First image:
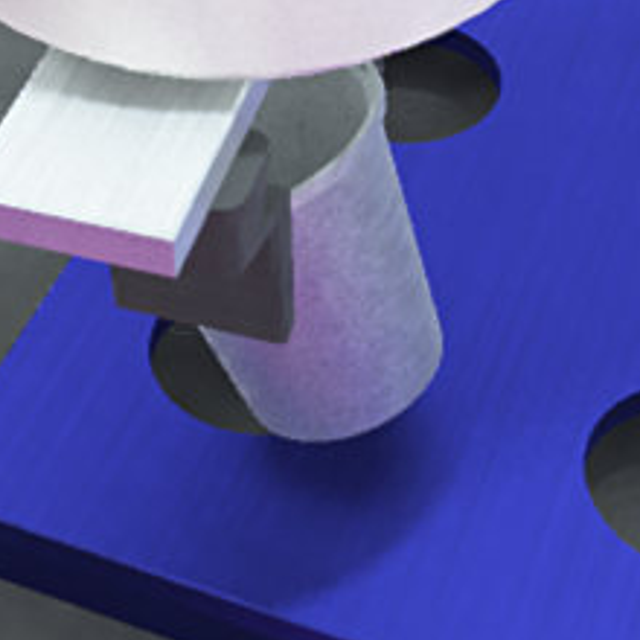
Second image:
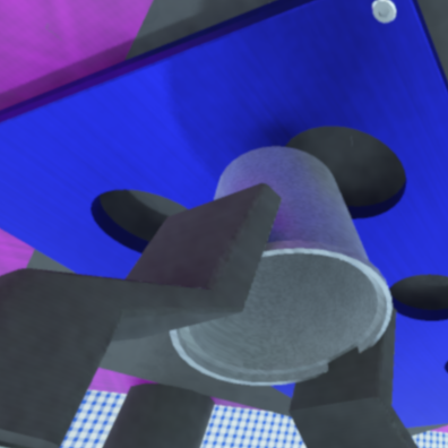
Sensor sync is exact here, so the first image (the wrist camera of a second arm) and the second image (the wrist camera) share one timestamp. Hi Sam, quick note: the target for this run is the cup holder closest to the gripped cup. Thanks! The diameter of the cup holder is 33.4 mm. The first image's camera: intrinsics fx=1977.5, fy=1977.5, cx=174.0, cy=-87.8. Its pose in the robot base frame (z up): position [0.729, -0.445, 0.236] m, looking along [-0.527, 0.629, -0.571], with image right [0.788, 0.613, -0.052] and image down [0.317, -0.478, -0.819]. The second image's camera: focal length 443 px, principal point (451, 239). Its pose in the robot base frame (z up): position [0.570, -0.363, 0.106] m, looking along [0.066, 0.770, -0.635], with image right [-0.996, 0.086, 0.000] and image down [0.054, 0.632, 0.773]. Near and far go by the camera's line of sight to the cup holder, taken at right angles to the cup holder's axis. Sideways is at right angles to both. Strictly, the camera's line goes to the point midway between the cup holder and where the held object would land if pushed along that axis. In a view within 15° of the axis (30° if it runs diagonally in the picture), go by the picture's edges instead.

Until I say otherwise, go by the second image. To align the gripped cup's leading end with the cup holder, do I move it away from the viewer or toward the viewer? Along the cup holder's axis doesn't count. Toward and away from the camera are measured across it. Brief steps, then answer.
The second image: leading end at (280, 196), cup holder at (344, 177)
The first image: leading end at (344, 364), cup holder at (261, 345)
Let g be the gap along the axis, d the offset away from the second image's camera, and s the offset to the right in the second image
s ≈ -14.1 mm
In the second image it looks 8.5 mm out along the axis: 0.7 g + 0.71 d + 0.06 s = 8.5
In the first image it looks 11.5 mm across the axis (right is positive): 0.92 d - 0.4 s = 11.5
Solving: g = 6.9 mm, d = 6.4 mm
Answer: Toward
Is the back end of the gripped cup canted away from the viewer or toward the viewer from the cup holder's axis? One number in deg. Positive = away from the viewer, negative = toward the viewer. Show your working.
If it were straight, the gripped cup would be seen about 49° from end-on
It's seen about 35° from end-on
Its back end leans 49 - 35 = 14° toward the viewer, so its leading end points away from the viewer
Answer: -14
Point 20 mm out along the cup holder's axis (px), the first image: (257, 246)
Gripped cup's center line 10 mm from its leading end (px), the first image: (320, 311)
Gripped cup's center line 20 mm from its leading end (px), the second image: (284, 247)
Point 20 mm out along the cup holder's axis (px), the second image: (331, 234)
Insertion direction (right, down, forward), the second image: [0.00, -0.77, 0.63]
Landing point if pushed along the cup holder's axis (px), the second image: (286, 177)
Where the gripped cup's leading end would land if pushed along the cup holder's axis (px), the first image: (344, 397)
